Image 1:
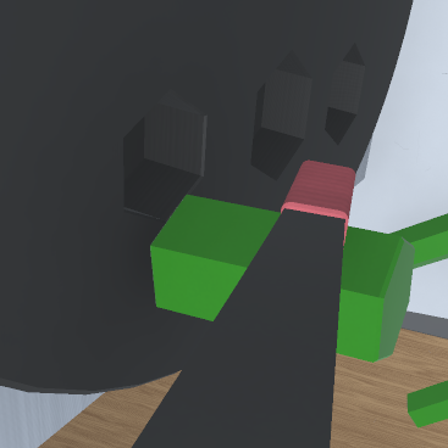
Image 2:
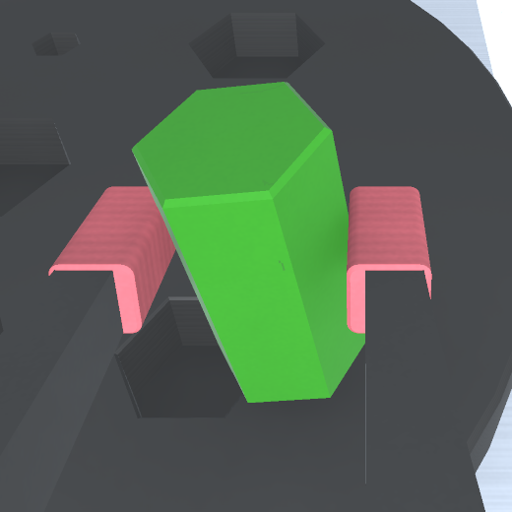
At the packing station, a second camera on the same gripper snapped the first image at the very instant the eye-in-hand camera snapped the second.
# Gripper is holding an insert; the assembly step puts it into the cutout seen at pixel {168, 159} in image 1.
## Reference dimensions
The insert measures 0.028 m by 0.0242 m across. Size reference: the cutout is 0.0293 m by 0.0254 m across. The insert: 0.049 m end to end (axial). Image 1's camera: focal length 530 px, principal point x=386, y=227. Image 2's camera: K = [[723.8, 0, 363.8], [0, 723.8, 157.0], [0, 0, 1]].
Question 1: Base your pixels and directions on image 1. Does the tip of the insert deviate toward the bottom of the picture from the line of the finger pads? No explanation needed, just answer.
Yes

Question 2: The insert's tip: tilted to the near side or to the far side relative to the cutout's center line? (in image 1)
Far side

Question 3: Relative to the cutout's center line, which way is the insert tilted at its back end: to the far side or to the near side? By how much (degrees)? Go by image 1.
Near side, 4°

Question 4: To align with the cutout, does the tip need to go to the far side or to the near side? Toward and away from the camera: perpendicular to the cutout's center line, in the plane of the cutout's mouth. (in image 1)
Near side

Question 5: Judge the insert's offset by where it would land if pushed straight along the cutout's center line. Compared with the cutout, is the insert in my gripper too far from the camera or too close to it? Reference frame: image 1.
It's too far from the camera.

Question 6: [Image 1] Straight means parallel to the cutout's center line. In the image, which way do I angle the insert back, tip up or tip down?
Tip up

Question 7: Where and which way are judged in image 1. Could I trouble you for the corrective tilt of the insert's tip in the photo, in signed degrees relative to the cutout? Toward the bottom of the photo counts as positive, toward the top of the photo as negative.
-6°
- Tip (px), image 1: x=187, y=252
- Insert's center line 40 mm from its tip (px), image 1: x=356, y=291
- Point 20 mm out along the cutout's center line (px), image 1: x=252, y=185
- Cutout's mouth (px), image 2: x=194, y=353
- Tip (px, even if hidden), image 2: x=294, y=340
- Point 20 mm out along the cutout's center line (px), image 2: x=176, y=286
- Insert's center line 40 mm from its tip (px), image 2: x=244, y=182
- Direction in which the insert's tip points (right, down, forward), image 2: [0.12, 0.74, 0.66]
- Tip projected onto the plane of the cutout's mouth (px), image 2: x=297, y=362
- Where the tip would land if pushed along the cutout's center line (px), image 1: x=161, y=243
